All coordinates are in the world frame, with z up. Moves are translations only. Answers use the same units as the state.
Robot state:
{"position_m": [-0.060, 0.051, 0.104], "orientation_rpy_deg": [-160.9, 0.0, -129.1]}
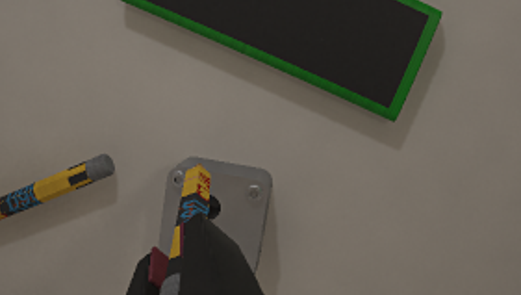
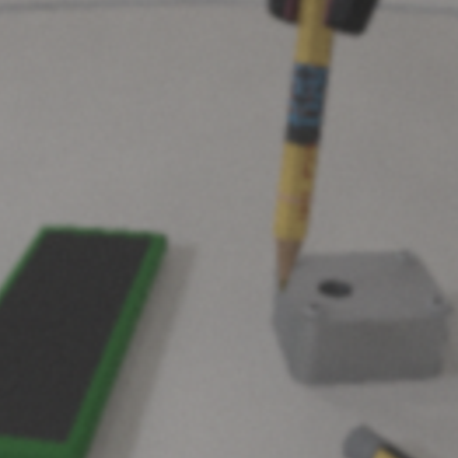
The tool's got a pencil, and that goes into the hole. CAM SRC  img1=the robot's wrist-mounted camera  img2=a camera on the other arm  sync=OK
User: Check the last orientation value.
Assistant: [-160.9, 0.0, -129.1]
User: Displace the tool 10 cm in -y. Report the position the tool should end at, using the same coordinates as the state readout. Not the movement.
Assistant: [-0.060, -0.049, 0.104]
